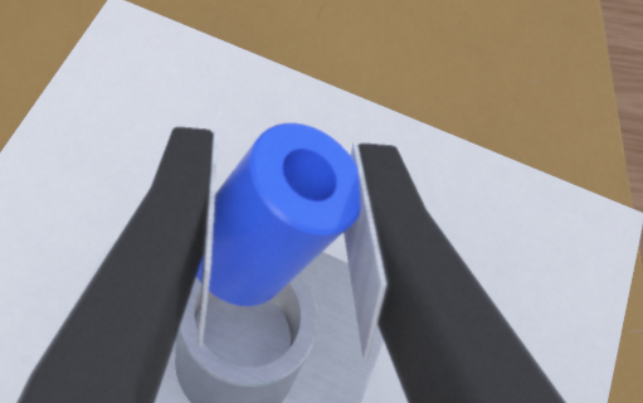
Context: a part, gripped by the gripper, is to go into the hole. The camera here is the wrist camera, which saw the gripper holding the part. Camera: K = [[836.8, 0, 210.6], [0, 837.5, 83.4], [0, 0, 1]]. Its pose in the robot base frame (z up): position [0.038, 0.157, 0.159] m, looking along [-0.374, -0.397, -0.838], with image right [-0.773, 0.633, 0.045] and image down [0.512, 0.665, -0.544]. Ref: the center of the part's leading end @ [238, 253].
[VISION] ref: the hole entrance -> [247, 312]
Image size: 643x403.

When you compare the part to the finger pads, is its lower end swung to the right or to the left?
Left
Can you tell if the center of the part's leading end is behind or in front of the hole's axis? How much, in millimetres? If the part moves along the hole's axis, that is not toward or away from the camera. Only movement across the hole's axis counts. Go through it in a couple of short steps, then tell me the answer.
Lower end at [238, 253], hole at [247, 312]
Gap along the axis ≈ 22.8 mm
Pushed straight in, it lands at [230, 295]
Its miss has a component of 12.3 px away from the viewer
Scale that way ≈ 4.83 px/mm
Offset = 12.3 / 4.83 = 2.5 mm
So: 2.5 mm behind
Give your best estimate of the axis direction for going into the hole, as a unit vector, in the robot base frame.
[0.00, 0.00, -1.00]
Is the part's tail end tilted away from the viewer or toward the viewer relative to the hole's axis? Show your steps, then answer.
Lower end at [238, 253]
20 mm back along its center line: [285, 201]
If it were straight, that would be at [247, 206]
The difference has a component of 16.4 px away from the viewer
At about 5.64 px/mm, that's 16.4 / 5.64 = 2.9 mm
Its tail end leans asin(2.9 / 20) = 8° that way, so its lower end points toward the viewer
So: Away
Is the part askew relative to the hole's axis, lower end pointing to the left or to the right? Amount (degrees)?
17° left
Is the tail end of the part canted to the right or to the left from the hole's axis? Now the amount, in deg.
17° right
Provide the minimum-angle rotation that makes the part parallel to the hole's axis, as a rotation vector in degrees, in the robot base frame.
[8, 17, 0]
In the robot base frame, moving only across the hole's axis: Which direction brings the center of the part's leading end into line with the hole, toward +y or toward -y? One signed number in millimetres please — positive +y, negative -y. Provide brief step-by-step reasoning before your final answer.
Move to the right ≈ 4.2 mm, along [-0.61, 0.80, 0.00]
Move away from the viewer ≈ -2.5 mm, along [-0.80, -0.61, 0.00]
y: 4.2 × 0.8 + -2.5 × -0.61 = 4.9 mm
So: 4.9
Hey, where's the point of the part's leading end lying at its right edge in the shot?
[287, 273]
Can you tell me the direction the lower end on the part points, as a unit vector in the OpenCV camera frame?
[-0.36, 0.57, 0.74]
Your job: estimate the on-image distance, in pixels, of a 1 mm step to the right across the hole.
5.0
